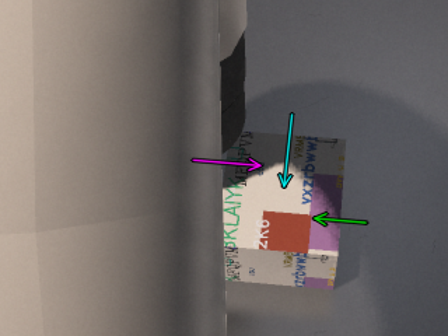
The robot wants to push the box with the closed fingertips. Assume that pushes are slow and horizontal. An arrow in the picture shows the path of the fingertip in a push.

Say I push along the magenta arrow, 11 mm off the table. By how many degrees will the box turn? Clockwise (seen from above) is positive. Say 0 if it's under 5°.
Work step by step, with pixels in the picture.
The push goes from (193, 160) to (260, 165).
In the picture, it goes mostly right.
The center of mass is at (281, 209). Projected to the push's height, it's at (281, 218).
The push's line passes above the center of mass.
Pushing right, above the center of mass, turns it clockwise.
Answer: 17
